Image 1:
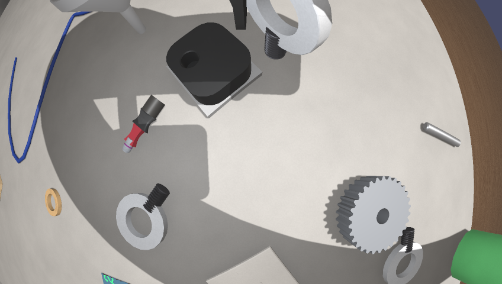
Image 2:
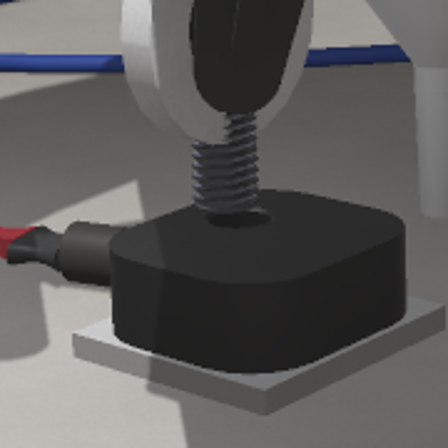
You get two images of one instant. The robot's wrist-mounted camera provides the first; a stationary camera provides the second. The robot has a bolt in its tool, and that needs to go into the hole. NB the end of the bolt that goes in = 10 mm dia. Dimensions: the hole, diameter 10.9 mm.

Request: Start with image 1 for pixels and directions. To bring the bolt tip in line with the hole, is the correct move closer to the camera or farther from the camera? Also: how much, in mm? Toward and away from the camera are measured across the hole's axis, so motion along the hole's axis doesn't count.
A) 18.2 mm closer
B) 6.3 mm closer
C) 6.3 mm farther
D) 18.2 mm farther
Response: D
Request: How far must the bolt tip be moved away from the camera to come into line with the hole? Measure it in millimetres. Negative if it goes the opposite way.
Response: +18.2
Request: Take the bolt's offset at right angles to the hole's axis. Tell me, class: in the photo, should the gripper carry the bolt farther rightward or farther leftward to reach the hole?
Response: It should carry it farther leftward.
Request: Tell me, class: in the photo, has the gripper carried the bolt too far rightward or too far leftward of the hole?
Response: It has carried it too far rightward.
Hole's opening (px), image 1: (189, 59)
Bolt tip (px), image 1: (275, 50)
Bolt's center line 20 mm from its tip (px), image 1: (279, 22)
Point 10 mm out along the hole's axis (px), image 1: (183, 49)
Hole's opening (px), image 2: (239, 217)
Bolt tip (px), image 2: (226, 204)
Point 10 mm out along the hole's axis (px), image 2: (237, 160)
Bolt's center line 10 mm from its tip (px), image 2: (224, 139)
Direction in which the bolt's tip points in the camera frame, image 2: [0.04, 0.97, 0.22]
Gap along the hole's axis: 16.7 mm
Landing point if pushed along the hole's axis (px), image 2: (230, 311)
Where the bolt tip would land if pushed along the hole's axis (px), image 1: (272, 68)
